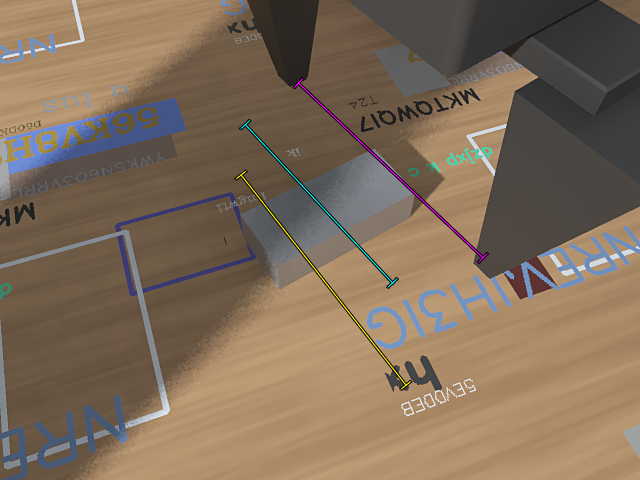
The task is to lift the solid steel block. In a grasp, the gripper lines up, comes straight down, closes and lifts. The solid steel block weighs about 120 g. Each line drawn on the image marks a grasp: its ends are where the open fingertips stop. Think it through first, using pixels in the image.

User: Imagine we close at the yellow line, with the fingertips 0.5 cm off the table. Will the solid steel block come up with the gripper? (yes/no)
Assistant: Open fingertips: (241, 175) and (405, 385)
Way in: clear.
The fingers overlap it by 0.8 cm from their tips.
Width at the pads: 2.4 cm
Once gripped, the pads press on it about 10° from head-on.
Weight: about 120 g
Center of mass: (328, 216), 1.4 cm horizontally from the middle of where it's gripped
The pads can hold that.
Answer: yes
